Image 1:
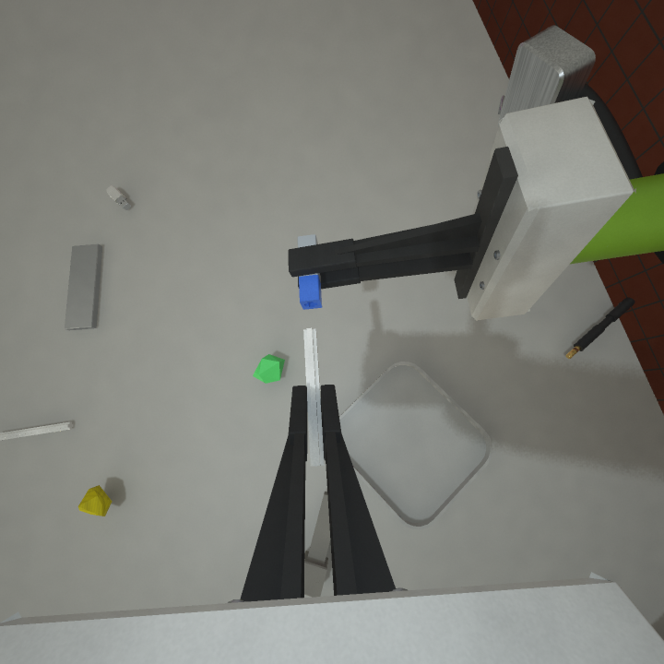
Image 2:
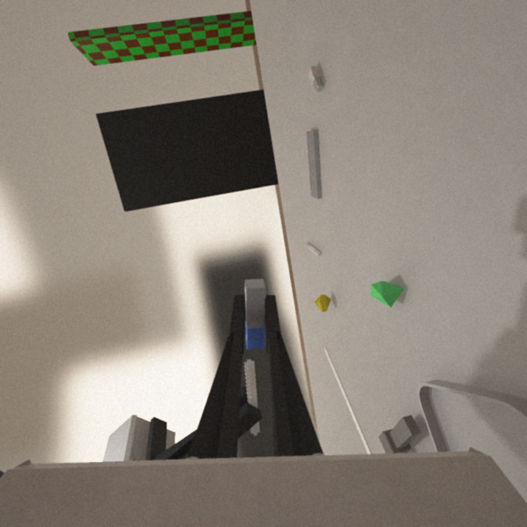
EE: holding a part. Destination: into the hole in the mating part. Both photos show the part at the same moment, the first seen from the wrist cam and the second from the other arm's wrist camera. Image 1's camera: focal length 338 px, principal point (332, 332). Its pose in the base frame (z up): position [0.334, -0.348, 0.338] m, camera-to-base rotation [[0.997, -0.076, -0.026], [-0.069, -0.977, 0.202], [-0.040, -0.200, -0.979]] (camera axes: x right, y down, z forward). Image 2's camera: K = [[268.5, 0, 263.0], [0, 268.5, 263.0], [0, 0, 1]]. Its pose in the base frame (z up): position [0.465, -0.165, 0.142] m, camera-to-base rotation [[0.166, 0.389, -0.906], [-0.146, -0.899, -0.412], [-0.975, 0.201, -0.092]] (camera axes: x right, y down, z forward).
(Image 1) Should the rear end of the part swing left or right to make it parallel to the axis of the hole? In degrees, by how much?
left, 1°
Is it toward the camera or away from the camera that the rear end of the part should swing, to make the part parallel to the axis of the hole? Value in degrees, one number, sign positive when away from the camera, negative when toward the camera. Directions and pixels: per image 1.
-3
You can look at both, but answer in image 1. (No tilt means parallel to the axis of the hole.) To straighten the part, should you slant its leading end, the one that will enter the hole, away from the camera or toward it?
away
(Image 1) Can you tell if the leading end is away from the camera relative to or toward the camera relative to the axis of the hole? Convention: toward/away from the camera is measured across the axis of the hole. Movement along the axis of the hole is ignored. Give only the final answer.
toward
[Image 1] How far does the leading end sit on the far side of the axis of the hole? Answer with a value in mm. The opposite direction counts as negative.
-4
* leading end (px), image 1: (310, 330)
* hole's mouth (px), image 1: (311, 304)
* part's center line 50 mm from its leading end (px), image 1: (315, 419)
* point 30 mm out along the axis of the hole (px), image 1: (313, 351)
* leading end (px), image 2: (249, 362)
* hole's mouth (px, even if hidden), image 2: (255, 343)
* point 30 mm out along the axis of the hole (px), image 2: (255, 375)
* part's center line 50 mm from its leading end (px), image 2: (253, 411)
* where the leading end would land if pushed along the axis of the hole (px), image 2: (248, 342)
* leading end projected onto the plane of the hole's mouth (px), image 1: (308, 301)
